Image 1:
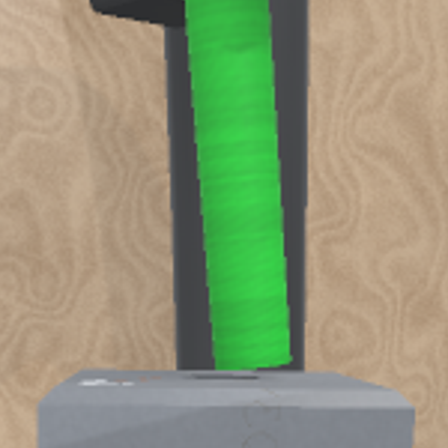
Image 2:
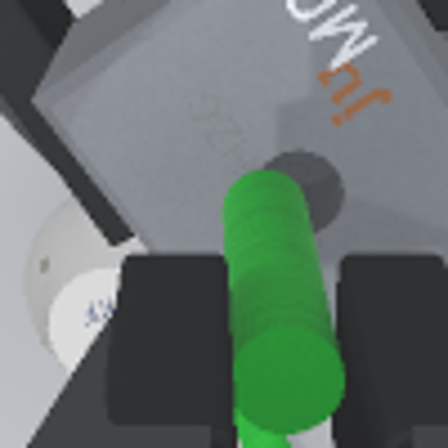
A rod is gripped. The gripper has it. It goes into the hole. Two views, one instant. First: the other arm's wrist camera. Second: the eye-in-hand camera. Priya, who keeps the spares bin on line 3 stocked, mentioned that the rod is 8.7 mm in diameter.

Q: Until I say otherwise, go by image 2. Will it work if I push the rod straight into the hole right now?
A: No. Swing the rod's back end 4° left and 6° away from the camera, pivoting on its tip. Shift the rod 3.4 mm right and 1.5 mm toward the camera. Then slide it straight in.
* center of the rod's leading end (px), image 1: (252,364)
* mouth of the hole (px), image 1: (220,377)
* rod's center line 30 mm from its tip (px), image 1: (232,76)
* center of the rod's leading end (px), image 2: (264,210)
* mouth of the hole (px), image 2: (298,194)
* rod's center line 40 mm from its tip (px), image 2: (282,345)
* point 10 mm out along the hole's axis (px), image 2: (297,230)
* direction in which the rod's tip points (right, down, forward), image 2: [0.01, -0.38, 0.92]
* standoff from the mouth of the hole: 1.5 mm
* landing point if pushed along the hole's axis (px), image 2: (265,205)
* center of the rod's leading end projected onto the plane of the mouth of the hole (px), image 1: (252,378)
